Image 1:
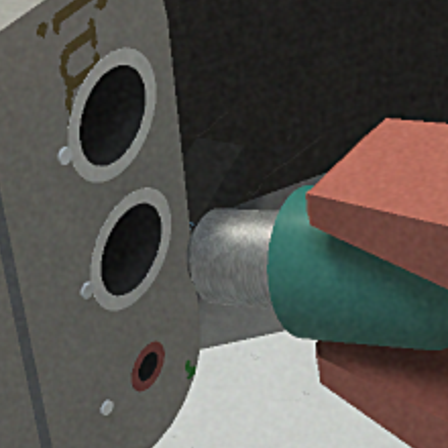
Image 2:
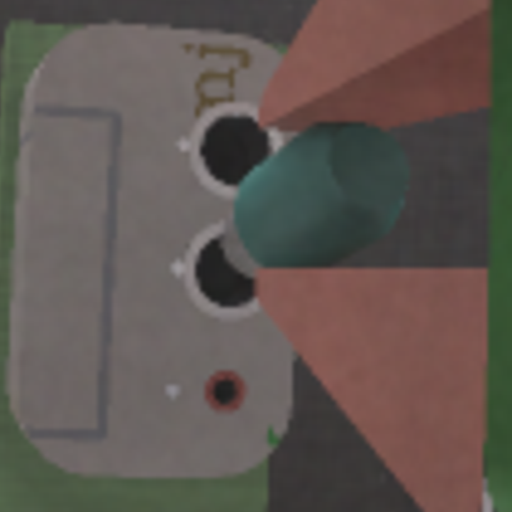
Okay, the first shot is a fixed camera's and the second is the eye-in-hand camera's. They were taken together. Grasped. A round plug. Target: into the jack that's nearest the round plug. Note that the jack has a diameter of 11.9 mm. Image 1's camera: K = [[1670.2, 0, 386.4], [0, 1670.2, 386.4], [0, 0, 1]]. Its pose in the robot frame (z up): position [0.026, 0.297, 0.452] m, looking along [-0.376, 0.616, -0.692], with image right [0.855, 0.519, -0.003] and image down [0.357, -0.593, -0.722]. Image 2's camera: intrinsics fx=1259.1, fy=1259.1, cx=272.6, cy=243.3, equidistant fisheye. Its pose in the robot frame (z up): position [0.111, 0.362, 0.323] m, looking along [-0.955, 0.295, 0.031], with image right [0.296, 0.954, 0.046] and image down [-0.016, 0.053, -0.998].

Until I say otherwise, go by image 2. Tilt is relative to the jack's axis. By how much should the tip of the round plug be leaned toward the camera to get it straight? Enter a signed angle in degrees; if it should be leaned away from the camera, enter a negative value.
-7.8°
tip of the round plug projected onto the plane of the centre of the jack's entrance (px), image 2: (231, 246)
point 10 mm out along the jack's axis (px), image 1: (198, 277)
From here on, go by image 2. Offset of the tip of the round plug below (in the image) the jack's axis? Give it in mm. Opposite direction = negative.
-3.9
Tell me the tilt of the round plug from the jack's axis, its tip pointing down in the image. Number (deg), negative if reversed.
14.4
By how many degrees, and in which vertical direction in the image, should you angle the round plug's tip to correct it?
14.4° up
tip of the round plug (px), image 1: (205, 255)
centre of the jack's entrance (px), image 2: (230, 270)
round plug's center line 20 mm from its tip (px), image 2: (308, 206)
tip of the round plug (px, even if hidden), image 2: (251, 245)
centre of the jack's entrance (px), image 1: (131, 249)
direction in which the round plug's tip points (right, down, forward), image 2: [-0.41, 0.27, 0.87]
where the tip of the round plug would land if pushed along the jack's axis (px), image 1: (127, 224)
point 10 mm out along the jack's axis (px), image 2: (248, 271)
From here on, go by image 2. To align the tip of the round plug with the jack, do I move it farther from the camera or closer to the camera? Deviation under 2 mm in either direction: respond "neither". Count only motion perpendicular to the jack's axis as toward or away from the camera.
neither
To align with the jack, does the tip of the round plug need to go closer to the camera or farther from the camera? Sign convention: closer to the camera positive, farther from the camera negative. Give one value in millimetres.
0.2
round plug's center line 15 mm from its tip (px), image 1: (316, 262)
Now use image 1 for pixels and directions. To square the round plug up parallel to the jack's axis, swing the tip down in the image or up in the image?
up
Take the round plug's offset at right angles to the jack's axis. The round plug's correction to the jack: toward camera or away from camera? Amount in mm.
Away from camera, 2.9 mm.
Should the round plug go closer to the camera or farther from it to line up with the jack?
Farther
